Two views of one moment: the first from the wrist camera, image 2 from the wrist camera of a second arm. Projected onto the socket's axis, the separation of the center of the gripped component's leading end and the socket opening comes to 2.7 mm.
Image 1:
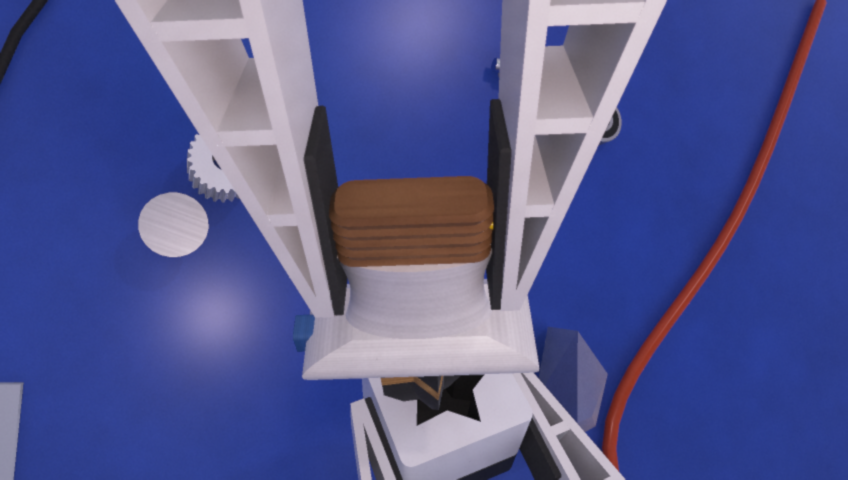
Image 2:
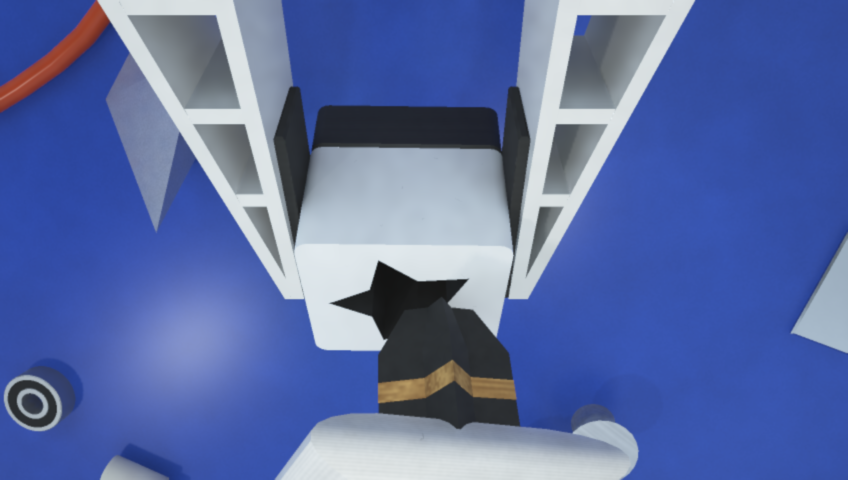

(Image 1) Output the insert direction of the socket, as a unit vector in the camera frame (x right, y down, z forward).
[-0.04, 0.65, 0.76]
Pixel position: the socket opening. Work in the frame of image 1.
(444, 383)
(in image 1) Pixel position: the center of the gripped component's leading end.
(423, 387)
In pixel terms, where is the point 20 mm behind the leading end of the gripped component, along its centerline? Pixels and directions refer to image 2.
(446, 414)
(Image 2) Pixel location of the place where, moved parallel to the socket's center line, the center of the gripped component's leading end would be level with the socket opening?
(437, 303)
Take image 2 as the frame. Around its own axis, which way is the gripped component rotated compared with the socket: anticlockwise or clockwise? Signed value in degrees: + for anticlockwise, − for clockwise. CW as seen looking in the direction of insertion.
-21.8
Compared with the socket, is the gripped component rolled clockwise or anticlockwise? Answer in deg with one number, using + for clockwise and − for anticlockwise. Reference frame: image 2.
21.8
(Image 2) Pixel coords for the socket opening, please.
(404, 304)
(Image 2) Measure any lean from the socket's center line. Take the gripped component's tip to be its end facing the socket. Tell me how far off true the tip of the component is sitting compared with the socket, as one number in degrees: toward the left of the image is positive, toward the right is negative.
3.5°
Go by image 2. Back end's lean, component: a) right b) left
a
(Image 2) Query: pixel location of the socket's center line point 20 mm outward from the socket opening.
(402, 398)
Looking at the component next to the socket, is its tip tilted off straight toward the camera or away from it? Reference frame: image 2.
Its tip is tilted off toward the camera.
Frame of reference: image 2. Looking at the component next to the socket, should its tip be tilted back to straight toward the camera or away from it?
Its tip should be tilted back away from the camera.
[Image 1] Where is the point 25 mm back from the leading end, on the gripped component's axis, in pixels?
(420, 338)
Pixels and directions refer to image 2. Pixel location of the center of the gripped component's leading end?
(437, 315)
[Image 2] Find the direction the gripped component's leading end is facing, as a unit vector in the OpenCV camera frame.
[-0.06, -0.80, 0.59]
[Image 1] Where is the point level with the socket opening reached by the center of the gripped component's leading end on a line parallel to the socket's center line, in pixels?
(423, 391)
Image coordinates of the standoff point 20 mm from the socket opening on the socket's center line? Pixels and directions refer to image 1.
(449, 347)
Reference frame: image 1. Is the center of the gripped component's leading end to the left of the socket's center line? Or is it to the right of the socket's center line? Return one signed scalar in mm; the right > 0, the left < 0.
-6
